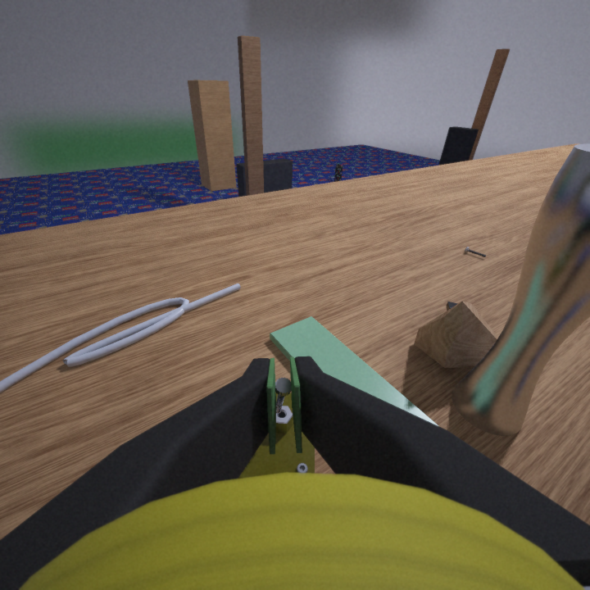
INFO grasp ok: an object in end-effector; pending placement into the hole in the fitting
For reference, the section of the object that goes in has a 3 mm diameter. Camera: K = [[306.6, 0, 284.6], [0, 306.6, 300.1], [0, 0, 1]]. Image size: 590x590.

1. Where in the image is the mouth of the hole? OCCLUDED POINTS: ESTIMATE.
(281, 413)
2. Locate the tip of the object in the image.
(277, 410)
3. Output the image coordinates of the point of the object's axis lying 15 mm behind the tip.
(281, 394)
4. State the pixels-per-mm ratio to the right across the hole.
2.1
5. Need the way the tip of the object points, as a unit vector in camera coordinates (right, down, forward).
[-0.12, 0.70, 0.70]
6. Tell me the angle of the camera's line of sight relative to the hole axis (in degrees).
35
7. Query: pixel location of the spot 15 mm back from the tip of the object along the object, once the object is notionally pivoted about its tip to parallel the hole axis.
(277, 389)
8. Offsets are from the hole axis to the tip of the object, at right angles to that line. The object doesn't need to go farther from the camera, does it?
Yes, it does.
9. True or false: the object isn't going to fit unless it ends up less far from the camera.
False
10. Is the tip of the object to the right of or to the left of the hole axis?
Left
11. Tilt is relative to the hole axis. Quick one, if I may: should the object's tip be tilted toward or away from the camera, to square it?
Toward
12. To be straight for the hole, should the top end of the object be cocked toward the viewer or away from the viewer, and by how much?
Away from the viewer, 10°
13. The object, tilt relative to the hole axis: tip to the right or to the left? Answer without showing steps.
Left
